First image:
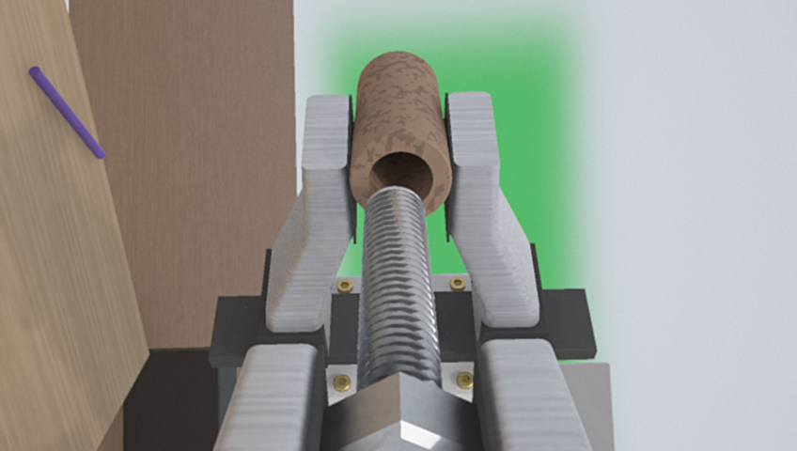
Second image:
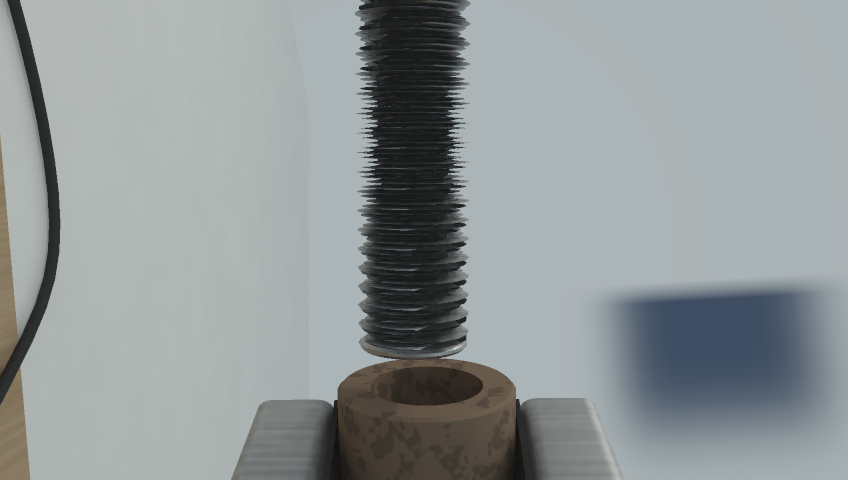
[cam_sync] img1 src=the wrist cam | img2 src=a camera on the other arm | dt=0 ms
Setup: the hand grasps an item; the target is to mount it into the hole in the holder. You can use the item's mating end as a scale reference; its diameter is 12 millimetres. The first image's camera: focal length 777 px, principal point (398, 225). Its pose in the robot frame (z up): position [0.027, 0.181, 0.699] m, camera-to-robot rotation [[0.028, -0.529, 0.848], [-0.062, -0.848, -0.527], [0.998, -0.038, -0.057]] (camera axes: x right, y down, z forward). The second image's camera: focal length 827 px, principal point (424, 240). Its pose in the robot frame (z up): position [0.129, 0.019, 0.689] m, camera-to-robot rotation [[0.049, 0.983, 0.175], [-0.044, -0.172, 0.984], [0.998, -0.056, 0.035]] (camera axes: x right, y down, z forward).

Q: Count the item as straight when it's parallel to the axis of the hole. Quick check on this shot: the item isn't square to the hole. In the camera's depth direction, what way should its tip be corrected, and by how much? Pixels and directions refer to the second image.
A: Away from the camera, 3°
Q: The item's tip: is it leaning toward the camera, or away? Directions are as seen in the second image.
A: toward
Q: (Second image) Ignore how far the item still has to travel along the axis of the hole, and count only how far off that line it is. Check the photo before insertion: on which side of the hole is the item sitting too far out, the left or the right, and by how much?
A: The left, 1 mm
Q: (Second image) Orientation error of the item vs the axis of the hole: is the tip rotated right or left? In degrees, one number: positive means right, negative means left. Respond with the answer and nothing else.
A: 0
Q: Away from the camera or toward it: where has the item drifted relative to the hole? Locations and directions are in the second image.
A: Toward it
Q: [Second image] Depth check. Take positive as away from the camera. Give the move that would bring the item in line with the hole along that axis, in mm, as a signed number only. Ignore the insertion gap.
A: +4
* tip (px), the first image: (394, 211)
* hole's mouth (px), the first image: (400, 180)
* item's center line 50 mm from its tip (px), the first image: (399, 382)
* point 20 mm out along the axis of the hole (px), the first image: (402, 235)
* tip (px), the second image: (413, 346)
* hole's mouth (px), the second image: (426, 384)
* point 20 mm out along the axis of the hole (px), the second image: (425, 209)
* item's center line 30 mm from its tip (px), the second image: (412, 62)
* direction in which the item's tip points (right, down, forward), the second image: [0.00, 0.99, 0.12]
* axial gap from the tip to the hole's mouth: 6 mm
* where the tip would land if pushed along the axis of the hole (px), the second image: (414, 396)
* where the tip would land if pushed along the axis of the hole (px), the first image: (394, 197)
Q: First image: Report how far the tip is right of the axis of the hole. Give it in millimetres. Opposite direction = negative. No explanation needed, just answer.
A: -1
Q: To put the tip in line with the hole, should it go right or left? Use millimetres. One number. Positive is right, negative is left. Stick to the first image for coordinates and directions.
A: 1
